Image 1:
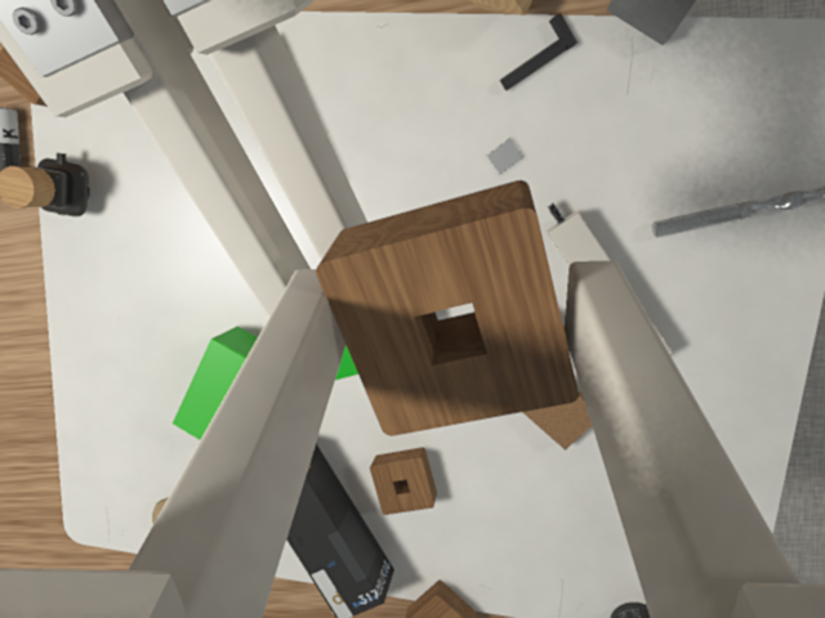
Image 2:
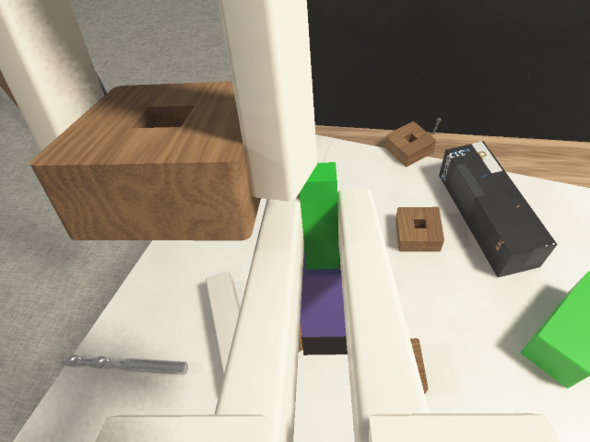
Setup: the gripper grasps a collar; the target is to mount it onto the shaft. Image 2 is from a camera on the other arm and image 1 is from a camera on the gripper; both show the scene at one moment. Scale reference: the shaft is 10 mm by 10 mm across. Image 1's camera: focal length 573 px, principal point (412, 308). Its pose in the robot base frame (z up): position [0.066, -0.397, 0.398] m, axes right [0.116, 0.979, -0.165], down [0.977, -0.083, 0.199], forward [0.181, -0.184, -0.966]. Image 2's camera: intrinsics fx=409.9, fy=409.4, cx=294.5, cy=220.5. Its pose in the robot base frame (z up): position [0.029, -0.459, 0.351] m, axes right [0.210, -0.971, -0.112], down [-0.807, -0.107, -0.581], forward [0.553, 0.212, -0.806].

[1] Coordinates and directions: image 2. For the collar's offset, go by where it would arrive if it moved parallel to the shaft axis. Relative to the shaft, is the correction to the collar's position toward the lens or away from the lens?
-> Away from the lens
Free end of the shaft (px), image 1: (340, 360)
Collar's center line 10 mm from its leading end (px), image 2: (174, 151)
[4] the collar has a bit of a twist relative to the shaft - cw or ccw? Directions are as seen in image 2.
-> cw
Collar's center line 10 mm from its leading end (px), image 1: (453, 313)
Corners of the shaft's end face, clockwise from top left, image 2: (299, 163), (335, 161), (337, 180), (298, 182)
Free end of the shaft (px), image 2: (317, 171)
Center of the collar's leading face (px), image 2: (184, 187)
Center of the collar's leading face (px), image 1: (455, 292)
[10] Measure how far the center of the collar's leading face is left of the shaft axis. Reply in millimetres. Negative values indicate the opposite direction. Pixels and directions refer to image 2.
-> 34
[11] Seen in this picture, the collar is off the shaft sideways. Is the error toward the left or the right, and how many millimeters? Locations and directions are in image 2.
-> Toward the left, 34 mm
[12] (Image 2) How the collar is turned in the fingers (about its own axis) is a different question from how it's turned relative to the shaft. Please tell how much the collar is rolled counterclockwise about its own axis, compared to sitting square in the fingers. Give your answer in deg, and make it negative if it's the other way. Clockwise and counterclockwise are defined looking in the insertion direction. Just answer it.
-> 14
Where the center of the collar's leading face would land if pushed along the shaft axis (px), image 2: (187, 200)
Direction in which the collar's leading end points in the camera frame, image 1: [0.11, -0.45, 0.88]
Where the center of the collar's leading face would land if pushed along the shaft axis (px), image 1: (455, 284)
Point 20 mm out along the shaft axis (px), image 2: (313, 99)
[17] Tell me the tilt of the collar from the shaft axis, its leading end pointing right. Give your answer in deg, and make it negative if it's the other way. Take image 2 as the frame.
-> 0
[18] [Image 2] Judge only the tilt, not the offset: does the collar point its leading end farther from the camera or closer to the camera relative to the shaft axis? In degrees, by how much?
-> 2° farther
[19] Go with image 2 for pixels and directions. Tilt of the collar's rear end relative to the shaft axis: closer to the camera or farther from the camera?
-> Closer
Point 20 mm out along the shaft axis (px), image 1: (322, 413)
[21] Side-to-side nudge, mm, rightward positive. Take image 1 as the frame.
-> -22 mm
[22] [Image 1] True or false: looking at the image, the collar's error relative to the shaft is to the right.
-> True
